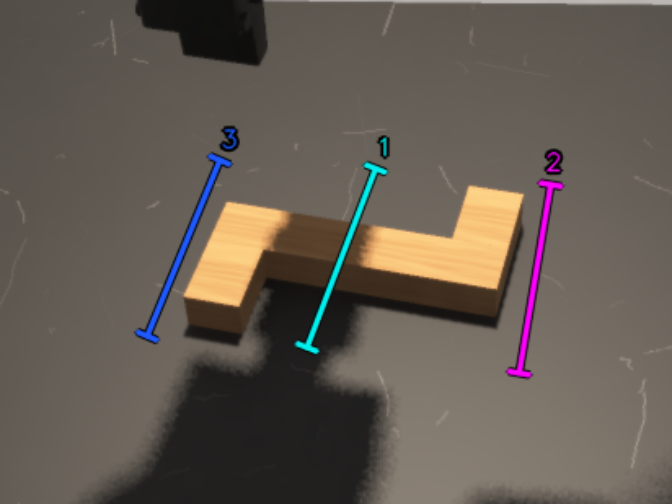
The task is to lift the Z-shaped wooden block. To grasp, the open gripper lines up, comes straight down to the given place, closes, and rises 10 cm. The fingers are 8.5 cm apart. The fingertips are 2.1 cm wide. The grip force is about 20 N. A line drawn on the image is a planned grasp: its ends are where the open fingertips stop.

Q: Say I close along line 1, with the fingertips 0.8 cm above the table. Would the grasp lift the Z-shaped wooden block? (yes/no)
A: yes
